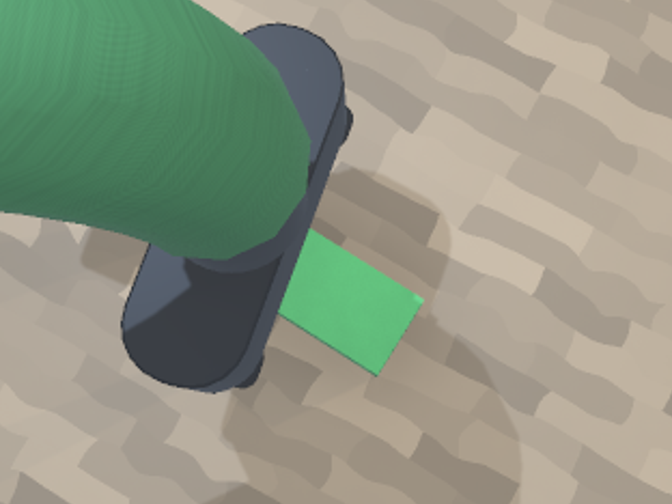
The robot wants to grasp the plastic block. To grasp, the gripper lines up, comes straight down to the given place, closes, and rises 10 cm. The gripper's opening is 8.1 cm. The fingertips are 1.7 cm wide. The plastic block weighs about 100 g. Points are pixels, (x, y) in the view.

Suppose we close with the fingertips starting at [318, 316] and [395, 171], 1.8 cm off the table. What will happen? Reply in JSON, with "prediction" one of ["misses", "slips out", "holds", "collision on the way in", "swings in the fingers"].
{"prediction": "collision on the way in"}
